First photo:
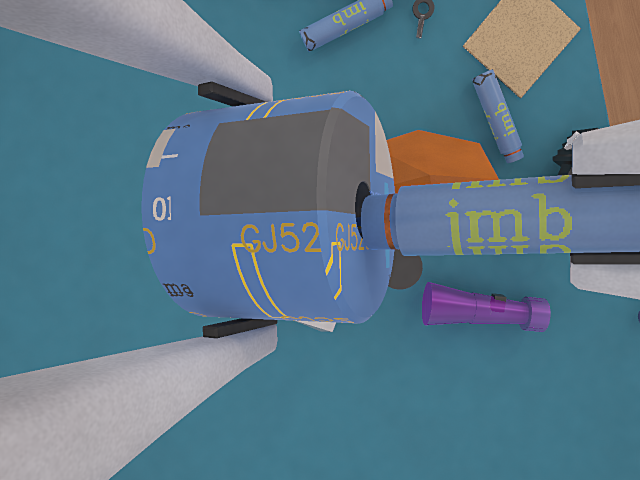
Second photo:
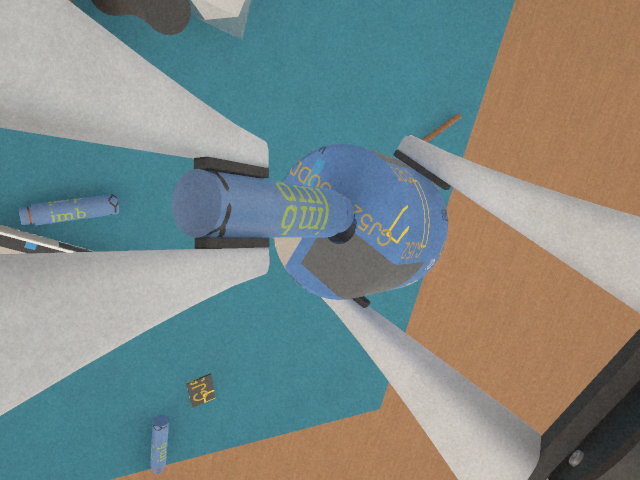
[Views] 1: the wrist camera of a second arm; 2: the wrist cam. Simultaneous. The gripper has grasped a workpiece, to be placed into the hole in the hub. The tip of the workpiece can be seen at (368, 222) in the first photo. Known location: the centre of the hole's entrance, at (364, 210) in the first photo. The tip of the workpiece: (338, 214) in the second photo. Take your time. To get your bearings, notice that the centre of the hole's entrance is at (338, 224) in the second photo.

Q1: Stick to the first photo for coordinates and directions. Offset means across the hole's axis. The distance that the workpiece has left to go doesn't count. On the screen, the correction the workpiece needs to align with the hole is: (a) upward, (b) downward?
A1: (a) upward
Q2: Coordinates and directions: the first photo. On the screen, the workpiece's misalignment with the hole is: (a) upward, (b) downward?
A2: (b) downward
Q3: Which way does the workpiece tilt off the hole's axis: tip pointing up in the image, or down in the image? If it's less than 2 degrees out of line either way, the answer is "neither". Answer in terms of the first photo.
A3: neither
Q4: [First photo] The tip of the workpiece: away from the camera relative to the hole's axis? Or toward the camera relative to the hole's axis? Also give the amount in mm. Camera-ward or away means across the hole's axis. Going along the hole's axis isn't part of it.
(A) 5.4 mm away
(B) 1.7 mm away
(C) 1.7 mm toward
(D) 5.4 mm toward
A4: B
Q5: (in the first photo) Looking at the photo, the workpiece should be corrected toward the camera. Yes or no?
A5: Yes
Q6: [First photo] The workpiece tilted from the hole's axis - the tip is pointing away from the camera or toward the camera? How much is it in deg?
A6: toward, 1 degree
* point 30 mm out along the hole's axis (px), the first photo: (514, 204)
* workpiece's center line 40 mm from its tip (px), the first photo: (573, 213)
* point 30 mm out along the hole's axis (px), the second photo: (284, 221)
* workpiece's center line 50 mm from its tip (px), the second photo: (231, 206)
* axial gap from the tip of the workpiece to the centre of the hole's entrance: 0.2 mm
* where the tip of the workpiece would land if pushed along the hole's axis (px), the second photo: (338, 214)
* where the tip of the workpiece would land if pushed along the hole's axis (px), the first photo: (367, 222)
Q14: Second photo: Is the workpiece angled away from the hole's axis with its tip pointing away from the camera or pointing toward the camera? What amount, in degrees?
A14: toward, 1 degree
